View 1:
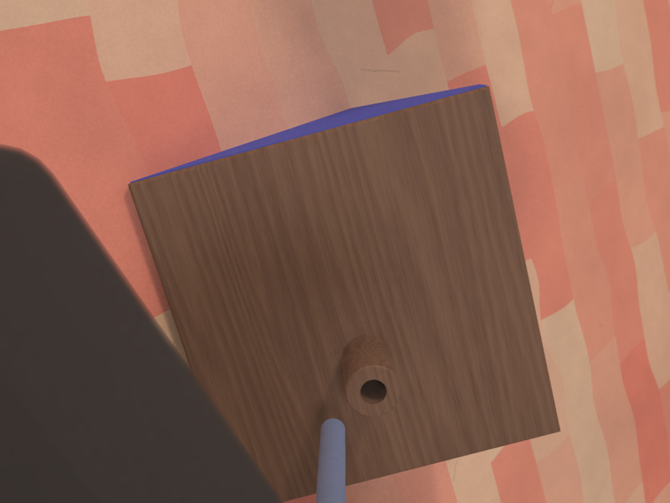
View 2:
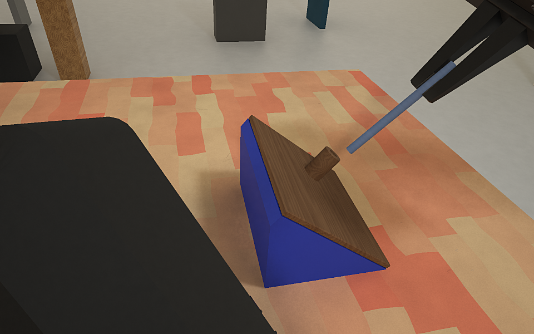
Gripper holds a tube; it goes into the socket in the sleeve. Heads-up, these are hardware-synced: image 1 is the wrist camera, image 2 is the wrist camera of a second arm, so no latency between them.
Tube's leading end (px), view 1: (333, 429)
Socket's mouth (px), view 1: (373, 391)
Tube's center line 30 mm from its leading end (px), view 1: (331, 491)
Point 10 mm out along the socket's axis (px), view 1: (376, 409)
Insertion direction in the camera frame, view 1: [-0.03, -0.25, 0.97]
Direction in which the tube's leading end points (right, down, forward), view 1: [0.01, -0.18, 0.98]
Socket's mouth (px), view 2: (333, 153)
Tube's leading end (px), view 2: (348, 150)
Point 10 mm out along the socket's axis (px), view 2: (343, 143)
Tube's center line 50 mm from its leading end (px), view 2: (406, 103)
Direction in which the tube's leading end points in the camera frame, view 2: [-0.68, 0.62, 0.39]
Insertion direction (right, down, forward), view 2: [-0.65, 0.68, 0.34]
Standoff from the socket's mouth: 7 mm
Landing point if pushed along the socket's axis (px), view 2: (341, 157)
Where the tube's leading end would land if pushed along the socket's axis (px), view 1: (332, 416)

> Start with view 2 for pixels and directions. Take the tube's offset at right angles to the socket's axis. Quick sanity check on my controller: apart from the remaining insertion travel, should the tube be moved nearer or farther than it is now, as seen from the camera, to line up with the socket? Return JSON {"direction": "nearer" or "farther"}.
{"direction": "nearer"}

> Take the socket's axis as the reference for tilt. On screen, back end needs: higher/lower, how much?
Higher, 4°

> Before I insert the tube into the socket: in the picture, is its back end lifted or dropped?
Dropped

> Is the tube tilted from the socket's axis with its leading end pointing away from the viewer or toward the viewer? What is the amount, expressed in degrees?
Away, 2°

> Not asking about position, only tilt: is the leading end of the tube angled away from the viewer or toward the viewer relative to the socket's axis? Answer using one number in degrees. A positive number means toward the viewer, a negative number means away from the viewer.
-2
